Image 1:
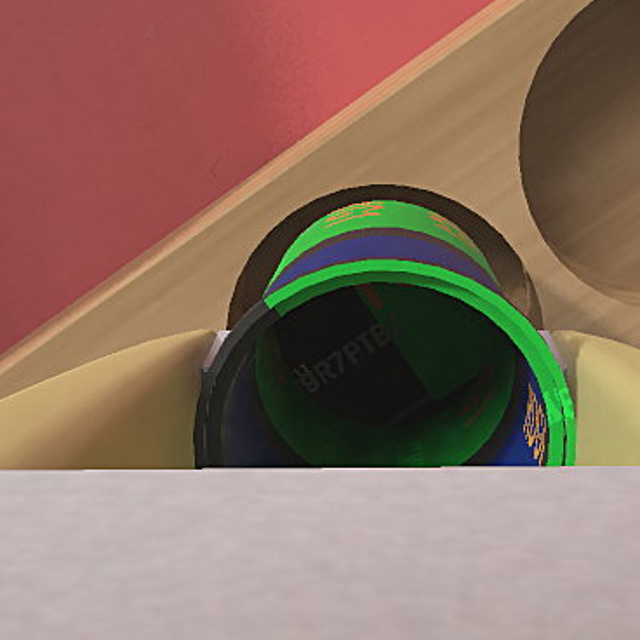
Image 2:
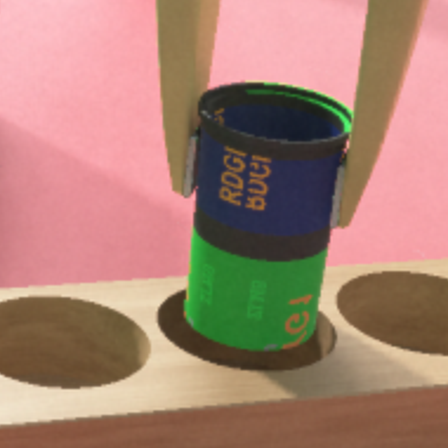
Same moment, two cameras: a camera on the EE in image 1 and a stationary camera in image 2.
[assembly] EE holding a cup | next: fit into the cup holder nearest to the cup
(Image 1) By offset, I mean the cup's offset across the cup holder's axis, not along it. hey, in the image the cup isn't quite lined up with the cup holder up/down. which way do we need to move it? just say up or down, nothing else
down
